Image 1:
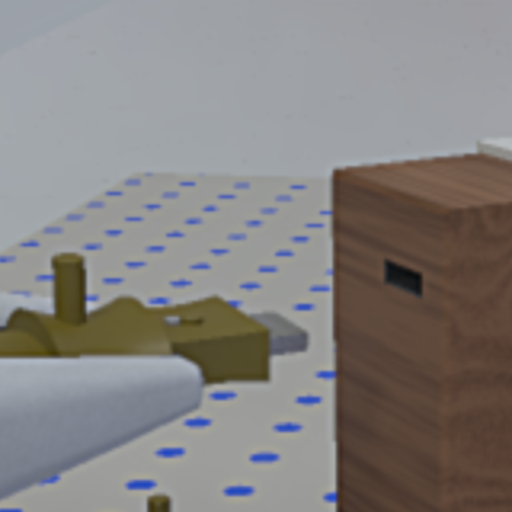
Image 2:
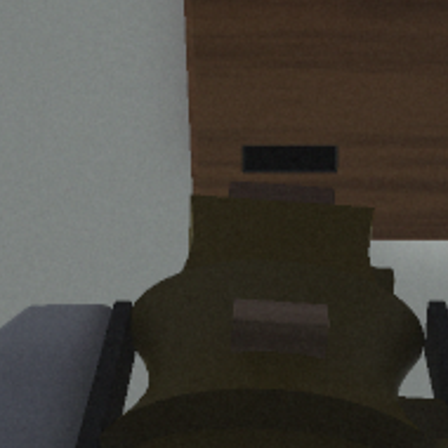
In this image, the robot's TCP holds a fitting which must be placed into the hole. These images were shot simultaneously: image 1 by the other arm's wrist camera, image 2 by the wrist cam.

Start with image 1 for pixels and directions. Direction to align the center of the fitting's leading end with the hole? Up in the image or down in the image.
up

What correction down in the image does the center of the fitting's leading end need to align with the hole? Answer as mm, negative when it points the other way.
-5

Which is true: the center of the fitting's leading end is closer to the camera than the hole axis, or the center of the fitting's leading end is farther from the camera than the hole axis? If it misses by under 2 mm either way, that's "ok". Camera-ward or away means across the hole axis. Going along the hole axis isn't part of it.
ok

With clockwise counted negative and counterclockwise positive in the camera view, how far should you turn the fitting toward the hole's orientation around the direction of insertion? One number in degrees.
+4°

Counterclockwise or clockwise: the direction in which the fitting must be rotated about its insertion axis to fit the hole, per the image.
counterclockwise

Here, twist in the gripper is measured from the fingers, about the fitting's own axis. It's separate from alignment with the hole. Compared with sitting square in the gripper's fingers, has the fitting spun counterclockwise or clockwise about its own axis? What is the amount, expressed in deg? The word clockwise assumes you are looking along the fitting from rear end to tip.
clockwise, 4°

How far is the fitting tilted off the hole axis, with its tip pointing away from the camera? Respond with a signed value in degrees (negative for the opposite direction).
1
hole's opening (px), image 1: (403, 278)
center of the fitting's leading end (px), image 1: (291, 330)
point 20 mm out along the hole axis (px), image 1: (269, 297)
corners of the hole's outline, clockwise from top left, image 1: (385, 260), (421, 275), (421, 296), (385, 281)
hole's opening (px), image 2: (290, 159)
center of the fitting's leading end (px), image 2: (281, 195)
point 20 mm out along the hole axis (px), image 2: (291, 252)
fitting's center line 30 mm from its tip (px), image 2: (272, 413)
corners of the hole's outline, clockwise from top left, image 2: (244, 147), (335, 147), (334, 170), (245, 170)
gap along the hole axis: 17 mm
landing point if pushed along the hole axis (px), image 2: (281, 121)
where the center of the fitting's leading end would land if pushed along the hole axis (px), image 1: (406, 313)
